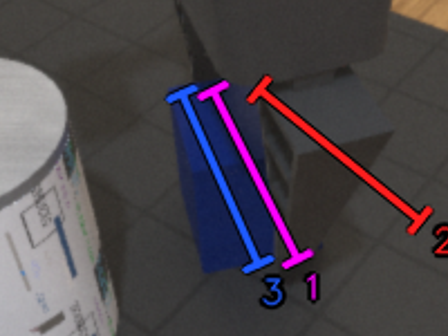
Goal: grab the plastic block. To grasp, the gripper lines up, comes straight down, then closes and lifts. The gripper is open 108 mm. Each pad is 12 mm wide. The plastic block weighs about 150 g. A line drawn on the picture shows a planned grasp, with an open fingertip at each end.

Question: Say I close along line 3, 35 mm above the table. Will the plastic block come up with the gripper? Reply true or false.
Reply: true
